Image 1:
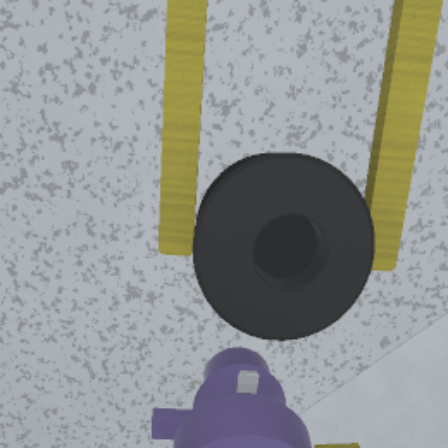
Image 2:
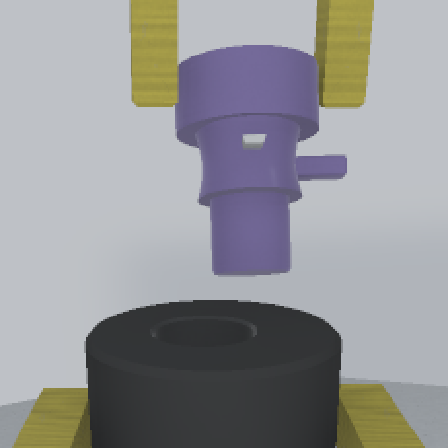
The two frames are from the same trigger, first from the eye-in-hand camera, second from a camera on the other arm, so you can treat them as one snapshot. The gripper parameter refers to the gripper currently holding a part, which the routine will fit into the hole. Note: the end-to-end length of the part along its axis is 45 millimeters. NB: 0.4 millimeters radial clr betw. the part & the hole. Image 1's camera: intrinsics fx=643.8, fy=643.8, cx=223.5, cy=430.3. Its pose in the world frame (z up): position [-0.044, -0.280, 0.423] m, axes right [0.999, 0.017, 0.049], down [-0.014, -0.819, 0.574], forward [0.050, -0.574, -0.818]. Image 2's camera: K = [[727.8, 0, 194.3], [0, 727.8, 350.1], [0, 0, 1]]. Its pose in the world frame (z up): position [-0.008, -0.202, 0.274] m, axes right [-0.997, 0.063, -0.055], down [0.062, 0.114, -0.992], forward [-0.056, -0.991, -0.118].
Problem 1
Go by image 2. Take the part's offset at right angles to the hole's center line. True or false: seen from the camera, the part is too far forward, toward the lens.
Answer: False
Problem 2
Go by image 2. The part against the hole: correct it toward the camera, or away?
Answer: toward the camera
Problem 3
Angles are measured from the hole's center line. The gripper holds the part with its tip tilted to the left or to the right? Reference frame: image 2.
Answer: The tip is tilted to the right.
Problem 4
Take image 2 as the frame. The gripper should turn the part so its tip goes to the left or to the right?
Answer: So the tip goes to the left.
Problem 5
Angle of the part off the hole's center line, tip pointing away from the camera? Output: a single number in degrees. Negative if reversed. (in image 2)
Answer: -16
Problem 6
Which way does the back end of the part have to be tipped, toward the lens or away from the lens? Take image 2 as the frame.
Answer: Toward the lens
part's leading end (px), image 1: [236, 373]
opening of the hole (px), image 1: [290, 252]
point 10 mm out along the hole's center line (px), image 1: [295, 258]
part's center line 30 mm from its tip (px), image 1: [241, 446]
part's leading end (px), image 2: [251, 272]
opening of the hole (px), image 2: [204, 330]
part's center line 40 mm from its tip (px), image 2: [246, 95]
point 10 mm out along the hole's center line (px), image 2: [203, 277]
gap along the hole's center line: 4 mm
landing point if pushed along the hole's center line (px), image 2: [251, 288]
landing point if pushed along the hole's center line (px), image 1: [236, 369]
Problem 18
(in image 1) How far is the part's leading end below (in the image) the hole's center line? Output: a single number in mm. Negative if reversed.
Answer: 32
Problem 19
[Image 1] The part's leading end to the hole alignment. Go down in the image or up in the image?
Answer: up
